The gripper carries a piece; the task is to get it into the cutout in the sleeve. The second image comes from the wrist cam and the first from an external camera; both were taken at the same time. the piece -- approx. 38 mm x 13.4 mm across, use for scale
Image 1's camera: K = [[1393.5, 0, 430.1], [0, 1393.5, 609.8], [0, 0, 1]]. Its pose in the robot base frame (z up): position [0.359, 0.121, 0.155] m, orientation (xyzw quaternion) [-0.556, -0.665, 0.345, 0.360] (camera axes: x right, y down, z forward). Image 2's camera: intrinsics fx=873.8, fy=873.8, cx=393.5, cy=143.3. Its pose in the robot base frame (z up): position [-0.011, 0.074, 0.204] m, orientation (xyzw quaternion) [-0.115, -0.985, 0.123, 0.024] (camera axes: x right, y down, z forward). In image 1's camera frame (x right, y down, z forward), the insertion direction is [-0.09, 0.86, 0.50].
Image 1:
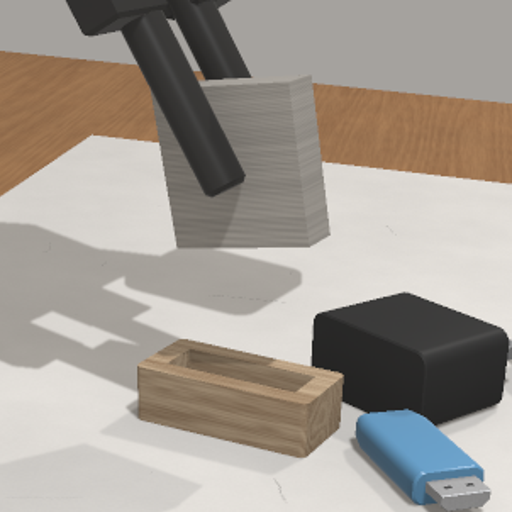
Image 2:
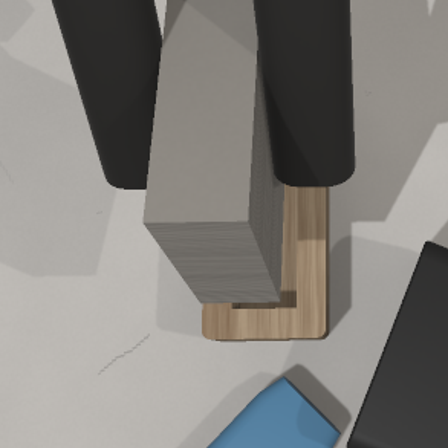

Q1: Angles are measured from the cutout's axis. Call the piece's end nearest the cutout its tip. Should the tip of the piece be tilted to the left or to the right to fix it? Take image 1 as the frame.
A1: The tip should be tilted to the left.
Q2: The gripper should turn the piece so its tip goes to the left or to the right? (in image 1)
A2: So the tip goes to the left.
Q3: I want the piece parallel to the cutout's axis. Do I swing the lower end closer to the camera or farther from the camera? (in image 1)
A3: Farther
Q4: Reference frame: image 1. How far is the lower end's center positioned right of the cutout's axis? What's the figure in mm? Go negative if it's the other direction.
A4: +2.2
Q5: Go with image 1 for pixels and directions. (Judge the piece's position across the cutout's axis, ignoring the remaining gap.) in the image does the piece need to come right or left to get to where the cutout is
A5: left
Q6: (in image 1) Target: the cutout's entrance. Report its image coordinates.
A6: (241, 370)
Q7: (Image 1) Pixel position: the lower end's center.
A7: (253, 242)
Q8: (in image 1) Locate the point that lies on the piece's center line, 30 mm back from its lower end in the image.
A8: (236, 121)
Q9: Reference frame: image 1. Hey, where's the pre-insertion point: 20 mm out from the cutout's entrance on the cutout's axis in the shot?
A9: (243, 298)
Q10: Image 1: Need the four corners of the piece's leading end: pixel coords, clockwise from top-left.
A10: (177, 248), (201, 236), (330, 235), (309, 247)
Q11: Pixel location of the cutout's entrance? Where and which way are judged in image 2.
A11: (265, 219)
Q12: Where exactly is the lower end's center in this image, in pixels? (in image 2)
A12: (246, 198)
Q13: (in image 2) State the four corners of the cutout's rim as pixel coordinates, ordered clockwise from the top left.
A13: (236, 134), (298, 134), (296, 308), (231, 309)
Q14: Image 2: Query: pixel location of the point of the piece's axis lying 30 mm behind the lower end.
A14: (217, 122)
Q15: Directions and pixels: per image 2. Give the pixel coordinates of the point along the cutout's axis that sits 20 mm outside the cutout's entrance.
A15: (253, 202)
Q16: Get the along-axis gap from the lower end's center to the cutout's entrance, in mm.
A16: 35.4 mm
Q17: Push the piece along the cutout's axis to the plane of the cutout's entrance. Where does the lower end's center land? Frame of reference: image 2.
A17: (269, 228)
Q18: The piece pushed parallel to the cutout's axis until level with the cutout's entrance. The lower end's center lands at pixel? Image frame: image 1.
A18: (249, 370)
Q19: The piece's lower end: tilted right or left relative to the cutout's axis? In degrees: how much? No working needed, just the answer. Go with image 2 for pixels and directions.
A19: Right, 0.4°
